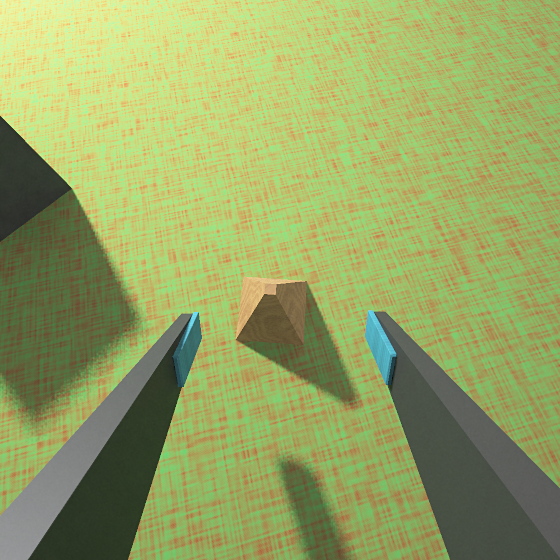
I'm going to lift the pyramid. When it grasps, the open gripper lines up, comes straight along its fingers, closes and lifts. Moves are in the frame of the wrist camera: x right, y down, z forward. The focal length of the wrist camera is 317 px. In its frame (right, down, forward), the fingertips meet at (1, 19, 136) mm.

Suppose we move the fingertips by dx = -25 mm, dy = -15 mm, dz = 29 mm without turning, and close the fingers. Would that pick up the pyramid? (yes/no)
yes

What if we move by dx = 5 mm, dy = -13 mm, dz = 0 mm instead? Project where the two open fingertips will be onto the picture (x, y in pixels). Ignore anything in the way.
(211, 295) and (376, 293)
